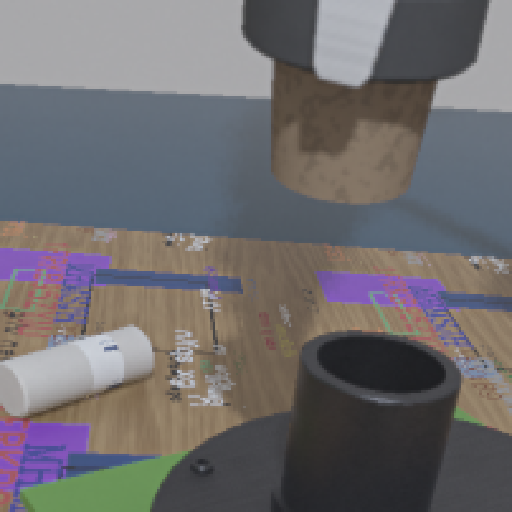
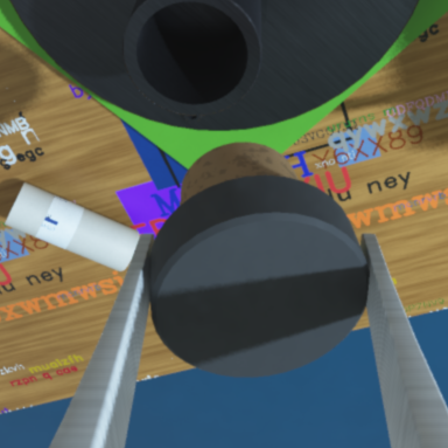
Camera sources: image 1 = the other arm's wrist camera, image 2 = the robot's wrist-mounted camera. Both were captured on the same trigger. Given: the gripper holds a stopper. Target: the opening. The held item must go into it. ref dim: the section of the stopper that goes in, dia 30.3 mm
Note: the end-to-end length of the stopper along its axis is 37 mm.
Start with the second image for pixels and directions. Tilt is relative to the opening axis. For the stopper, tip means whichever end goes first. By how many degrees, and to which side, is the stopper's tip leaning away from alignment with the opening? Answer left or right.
8 degrees, left
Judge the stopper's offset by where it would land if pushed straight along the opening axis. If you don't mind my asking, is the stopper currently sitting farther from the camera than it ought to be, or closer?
farther
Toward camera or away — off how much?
12.7 mm away from the camera.
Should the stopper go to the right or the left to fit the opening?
It should go to the left.
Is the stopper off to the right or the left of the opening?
It's off to the right.
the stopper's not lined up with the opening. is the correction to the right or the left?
to the left
